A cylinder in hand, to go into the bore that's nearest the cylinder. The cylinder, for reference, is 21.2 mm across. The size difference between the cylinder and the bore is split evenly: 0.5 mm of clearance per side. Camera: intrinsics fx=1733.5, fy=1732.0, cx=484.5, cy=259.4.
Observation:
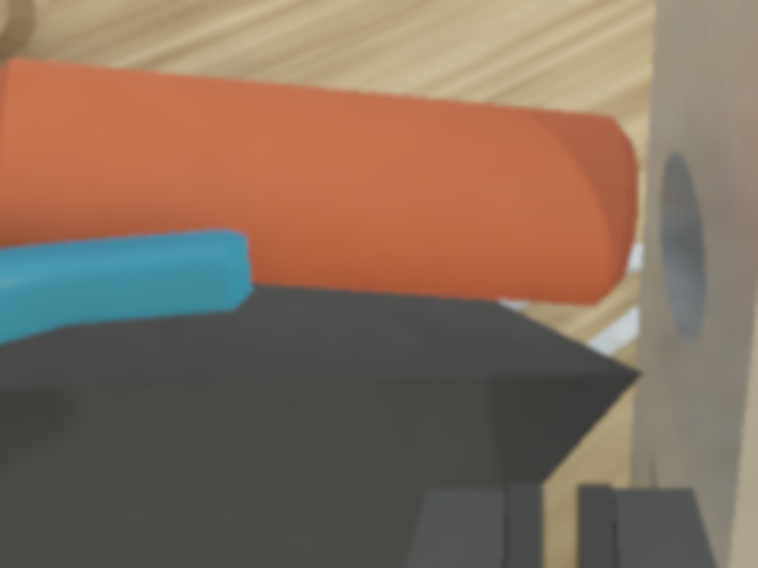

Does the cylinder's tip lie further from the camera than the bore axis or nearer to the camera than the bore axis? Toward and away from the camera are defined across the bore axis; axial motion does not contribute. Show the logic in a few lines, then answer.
Tip at [616, 212], bore at [681, 249]
Gap along the axis ≈ 7.7 mm
Pushed straight in, it lands at [684, 206]
Its miss has a component of 6.7 px nearer to the camera
Scale that way ≈ 1.98 px/mm
Offset = 6.7 / 1.98 = 3.4 mm
Answer: nearer

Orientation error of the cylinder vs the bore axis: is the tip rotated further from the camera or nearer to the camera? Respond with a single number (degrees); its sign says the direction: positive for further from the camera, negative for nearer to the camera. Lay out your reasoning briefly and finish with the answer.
If it were straight, the cylinder would be seen about 80° from end-on
It's seen about 74° from end-on
Its back end leans 80 - 74 = 6° nearer to the camera, so its tip points further from the camera
Answer: 6

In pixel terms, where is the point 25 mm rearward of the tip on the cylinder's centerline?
[391, 193]

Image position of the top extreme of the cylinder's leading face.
[621, 134]

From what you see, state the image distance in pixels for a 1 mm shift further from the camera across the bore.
1.9

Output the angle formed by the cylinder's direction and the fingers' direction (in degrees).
11°

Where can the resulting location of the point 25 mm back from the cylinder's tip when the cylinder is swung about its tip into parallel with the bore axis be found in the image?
[389, 231]

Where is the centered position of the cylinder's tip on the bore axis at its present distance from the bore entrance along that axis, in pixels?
[614, 254]
